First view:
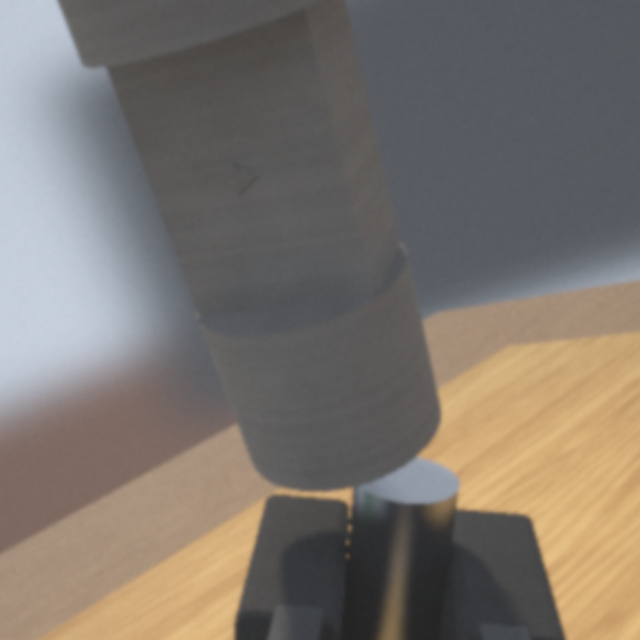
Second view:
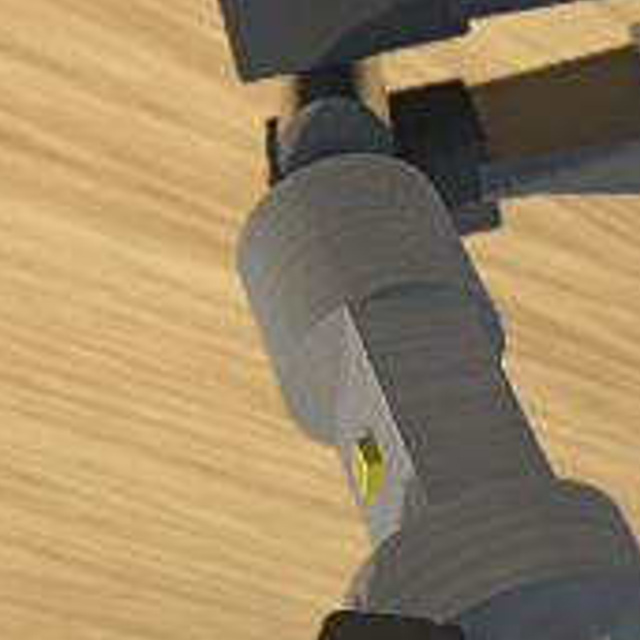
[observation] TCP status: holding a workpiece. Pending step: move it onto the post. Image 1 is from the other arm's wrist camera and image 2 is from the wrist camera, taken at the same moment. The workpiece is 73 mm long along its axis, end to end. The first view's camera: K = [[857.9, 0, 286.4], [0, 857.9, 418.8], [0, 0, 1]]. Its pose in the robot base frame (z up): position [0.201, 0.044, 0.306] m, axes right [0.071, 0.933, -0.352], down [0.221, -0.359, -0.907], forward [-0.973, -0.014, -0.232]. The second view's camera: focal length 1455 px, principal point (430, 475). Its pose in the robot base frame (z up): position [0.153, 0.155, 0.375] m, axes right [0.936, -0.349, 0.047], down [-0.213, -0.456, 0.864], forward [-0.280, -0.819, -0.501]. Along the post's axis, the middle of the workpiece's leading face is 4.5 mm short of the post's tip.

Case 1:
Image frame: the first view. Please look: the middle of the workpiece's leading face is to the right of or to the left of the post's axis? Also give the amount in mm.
7.3 mm left
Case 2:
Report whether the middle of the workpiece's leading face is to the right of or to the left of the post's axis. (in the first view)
Left
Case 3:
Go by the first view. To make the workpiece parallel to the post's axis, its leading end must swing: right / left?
Left
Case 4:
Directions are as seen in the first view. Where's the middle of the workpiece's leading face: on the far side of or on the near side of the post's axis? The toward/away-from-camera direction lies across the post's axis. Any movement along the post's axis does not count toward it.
Far side
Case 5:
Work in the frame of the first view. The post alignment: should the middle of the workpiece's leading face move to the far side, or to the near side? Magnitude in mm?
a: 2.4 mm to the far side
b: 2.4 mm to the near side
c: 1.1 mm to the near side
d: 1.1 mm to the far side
c
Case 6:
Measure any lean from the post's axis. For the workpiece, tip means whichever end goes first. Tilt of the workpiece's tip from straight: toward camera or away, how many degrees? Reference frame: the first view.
Away, 12°
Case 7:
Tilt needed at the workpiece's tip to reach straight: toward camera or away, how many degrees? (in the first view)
Toward, 12°
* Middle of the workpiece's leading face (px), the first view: (344, 430)
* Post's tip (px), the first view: (406, 478)
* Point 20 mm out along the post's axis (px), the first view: (425, 303)
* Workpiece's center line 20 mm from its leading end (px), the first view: (296, 268)
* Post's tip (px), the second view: (336, 154)
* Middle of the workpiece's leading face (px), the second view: (340, 240)
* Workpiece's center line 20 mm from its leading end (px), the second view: (399, 379)
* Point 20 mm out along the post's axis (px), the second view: (342, 242)
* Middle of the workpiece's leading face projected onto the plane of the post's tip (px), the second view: (339, 221)
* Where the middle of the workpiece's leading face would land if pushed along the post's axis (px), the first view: (341, 467)
